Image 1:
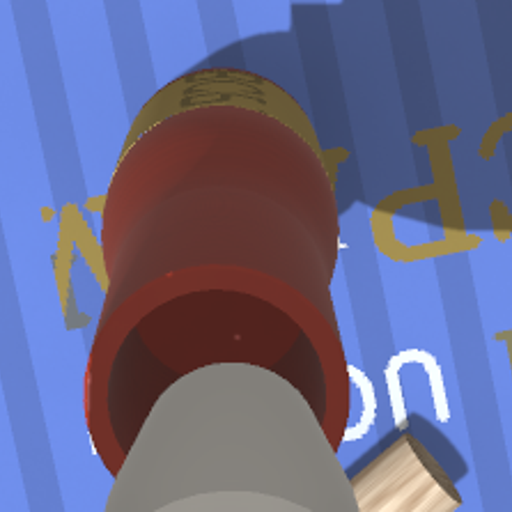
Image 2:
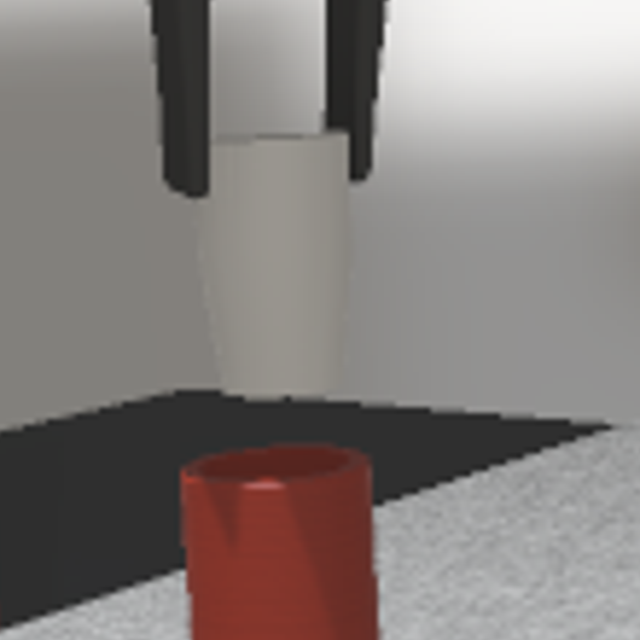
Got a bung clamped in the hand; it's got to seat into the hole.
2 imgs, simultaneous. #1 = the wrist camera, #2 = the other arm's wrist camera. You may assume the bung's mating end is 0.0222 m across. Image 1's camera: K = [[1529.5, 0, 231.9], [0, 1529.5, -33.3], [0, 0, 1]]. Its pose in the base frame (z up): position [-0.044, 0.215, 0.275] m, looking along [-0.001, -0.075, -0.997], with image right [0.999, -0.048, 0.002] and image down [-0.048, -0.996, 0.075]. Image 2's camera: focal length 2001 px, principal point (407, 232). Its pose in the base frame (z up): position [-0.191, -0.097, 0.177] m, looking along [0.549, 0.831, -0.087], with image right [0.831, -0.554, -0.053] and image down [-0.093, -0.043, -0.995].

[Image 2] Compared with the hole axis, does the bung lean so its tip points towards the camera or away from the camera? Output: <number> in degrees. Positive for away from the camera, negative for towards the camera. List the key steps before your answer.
If it were straight, the bung would be seen about 81° from end-on
It's seen about 81° from end-on
Its rear end leans 81 - 81 = 0°
So: 0
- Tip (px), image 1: (231, 450)
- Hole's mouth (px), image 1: (216, 397)
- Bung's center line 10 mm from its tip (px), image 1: (231, 493)
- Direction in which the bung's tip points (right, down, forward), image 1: [0.00, -0.08, 1.00]
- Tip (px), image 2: (283, 387)
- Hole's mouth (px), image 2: (275, 463)
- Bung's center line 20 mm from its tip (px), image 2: (275, 252)
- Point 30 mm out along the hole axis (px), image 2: (263, 261)
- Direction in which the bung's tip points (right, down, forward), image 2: [0.05, 0.99, 0.09]
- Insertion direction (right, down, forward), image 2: [0.05, 0.99, 0.09]
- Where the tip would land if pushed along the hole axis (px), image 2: (288, 463)
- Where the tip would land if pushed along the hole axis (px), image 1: (231, 408)
